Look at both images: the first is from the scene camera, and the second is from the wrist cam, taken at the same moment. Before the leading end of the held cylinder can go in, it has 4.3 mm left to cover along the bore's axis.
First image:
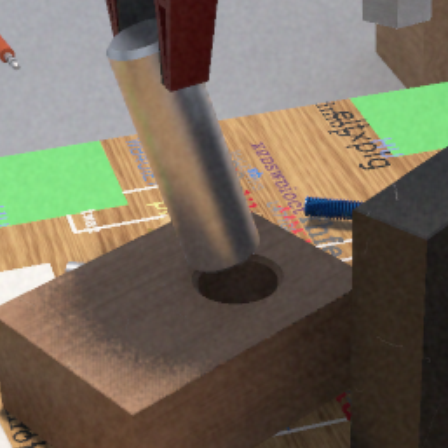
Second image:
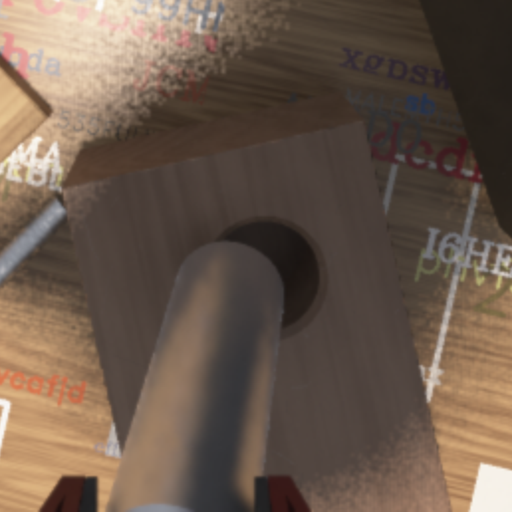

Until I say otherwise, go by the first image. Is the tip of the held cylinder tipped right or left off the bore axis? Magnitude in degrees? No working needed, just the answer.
Right, 15°
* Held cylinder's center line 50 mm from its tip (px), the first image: [174, 117]

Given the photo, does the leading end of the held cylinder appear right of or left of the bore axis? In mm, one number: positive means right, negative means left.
-4
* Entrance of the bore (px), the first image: [237, 277]
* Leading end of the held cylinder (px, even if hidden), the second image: [230, 285]
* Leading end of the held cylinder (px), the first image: [225, 254]
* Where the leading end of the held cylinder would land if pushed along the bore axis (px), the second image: [230, 278]
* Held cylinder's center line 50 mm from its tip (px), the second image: [196, 448]
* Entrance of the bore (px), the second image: [264, 279]
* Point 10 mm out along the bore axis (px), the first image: [236, 250]

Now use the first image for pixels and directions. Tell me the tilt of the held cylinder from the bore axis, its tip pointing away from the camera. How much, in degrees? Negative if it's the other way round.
-2

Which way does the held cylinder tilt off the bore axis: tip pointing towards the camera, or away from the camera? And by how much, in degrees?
Towards, 2°
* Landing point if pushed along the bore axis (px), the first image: [225, 265]

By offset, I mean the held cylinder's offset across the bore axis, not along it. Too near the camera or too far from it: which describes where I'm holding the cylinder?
Too far from it.

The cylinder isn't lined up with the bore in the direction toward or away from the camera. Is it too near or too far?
Too far
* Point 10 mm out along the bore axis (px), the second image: [268, 295]
